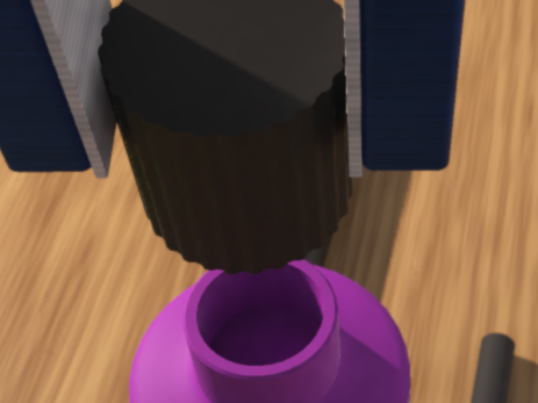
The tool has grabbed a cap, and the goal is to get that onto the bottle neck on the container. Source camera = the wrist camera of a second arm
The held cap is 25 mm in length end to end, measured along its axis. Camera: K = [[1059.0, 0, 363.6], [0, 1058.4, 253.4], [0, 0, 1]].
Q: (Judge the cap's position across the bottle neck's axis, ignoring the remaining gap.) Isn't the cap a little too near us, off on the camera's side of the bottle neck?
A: No
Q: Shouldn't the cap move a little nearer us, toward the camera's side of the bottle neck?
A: Yes
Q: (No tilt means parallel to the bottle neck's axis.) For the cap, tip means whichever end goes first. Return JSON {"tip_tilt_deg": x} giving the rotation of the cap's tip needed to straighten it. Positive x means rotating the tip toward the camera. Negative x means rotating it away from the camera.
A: {"tip_tilt_deg": 4}
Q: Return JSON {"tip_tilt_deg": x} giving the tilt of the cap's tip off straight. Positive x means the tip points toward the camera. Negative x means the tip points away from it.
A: {"tip_tilt_deg": -4}
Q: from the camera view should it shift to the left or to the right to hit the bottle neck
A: to the left
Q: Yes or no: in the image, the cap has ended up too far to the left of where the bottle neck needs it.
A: No
